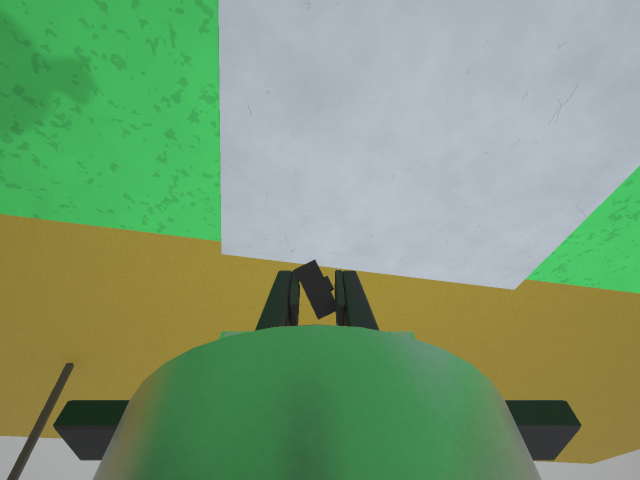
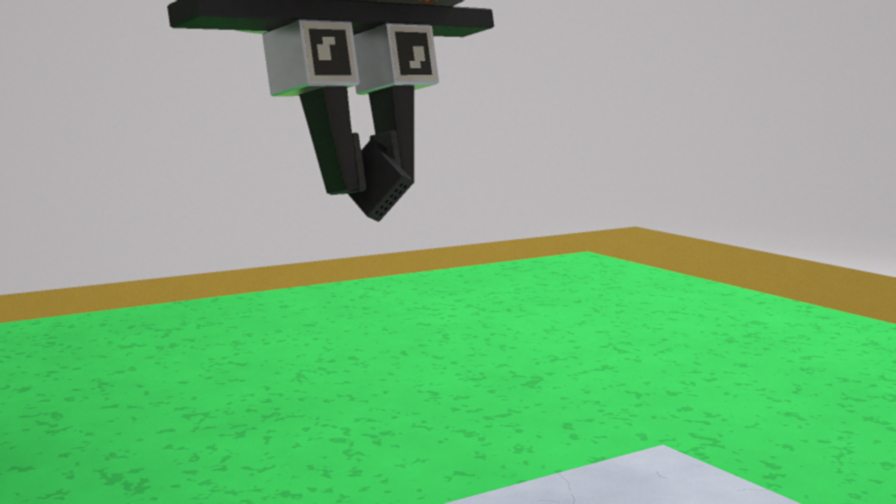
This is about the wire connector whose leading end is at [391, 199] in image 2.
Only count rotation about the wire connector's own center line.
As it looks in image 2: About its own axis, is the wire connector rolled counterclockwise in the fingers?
No
